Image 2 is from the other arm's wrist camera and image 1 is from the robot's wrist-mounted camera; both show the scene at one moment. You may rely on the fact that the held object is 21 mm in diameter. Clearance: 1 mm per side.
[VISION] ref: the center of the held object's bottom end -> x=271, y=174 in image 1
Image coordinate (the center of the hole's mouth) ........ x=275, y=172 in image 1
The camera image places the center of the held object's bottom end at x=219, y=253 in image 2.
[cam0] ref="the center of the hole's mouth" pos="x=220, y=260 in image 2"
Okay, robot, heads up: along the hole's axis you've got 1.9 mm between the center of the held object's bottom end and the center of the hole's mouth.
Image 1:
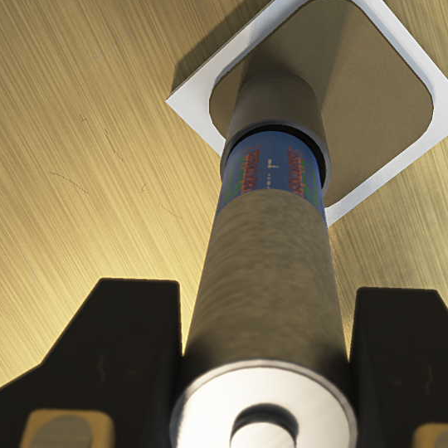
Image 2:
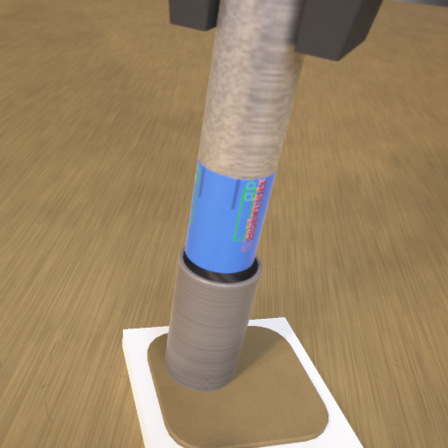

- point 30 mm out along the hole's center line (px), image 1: x=274, y=239
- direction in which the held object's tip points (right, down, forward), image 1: [0.01, -0.34, 0.94]
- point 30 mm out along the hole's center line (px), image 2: x=239, y=166
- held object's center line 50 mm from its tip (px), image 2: x=253, y=78
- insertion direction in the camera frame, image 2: [-0.09, 0.76, 0.64]
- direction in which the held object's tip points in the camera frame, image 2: [-0.09, 0.76, 0.65]
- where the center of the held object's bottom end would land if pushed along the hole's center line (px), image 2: x=218, y=258
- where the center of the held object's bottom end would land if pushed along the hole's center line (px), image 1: x=271, y=171

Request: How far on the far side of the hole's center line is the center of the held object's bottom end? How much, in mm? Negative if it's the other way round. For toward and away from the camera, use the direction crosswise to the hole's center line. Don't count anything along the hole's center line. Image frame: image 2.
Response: 0.5

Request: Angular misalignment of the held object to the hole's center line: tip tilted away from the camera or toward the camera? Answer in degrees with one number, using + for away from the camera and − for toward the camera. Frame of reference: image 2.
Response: 0

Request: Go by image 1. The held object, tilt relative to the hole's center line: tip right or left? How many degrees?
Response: 0°
